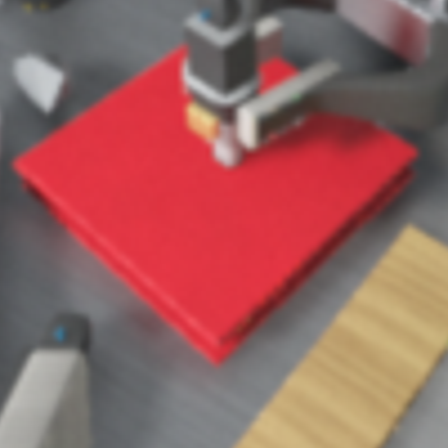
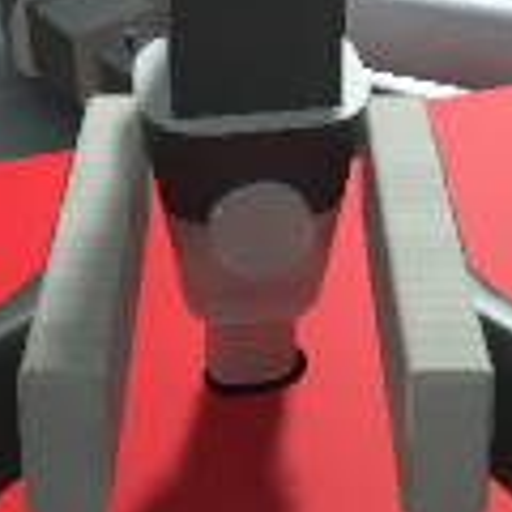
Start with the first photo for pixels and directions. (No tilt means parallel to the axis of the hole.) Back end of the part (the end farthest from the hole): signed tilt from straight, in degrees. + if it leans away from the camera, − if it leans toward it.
5.5°

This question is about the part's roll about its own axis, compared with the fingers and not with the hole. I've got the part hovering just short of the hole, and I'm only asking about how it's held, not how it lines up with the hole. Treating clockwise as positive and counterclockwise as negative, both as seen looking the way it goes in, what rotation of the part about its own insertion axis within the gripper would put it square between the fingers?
7.5°

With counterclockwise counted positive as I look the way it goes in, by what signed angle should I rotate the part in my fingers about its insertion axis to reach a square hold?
-7.5°

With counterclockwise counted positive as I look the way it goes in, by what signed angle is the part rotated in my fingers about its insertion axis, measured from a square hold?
7.5°
